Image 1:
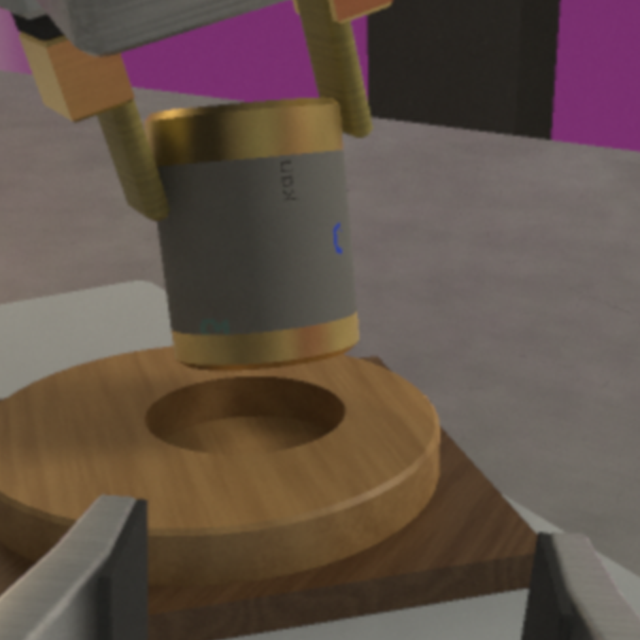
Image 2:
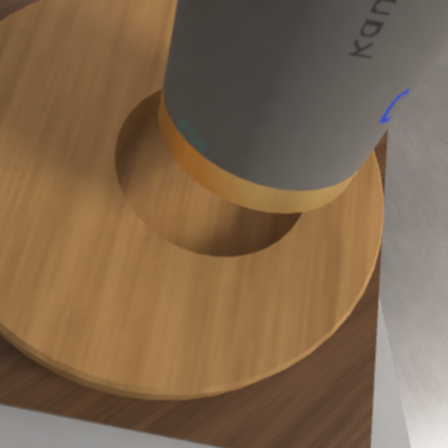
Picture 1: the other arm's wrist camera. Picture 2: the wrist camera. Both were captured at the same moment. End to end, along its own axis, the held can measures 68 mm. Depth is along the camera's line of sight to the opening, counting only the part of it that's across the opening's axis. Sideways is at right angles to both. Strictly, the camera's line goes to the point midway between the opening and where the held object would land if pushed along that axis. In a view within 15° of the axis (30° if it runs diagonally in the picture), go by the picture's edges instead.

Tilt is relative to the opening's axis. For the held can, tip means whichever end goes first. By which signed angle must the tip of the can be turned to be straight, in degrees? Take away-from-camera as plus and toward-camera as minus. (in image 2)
+11°
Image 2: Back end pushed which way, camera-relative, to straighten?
Toward the camera.
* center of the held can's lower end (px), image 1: (268, 353)
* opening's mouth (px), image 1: (245, 412)
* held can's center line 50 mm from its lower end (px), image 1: (248, 173)
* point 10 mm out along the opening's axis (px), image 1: (243, 380)
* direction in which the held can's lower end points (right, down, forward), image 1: [0.09, 0.95, 0.30]
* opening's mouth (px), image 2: (215, 164)
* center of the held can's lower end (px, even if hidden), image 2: (257, 137)
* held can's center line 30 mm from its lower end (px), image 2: (301, 31)
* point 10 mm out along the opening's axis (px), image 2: (224, 144)
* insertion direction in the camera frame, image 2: [-0.22, 0.31, 0.93]
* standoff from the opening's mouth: 18 mm
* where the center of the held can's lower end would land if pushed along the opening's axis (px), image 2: (239, 172)
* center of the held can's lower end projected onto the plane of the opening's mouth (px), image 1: (270, 409)
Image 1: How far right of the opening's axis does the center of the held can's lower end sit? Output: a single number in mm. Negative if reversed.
7
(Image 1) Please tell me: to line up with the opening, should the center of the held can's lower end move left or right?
left
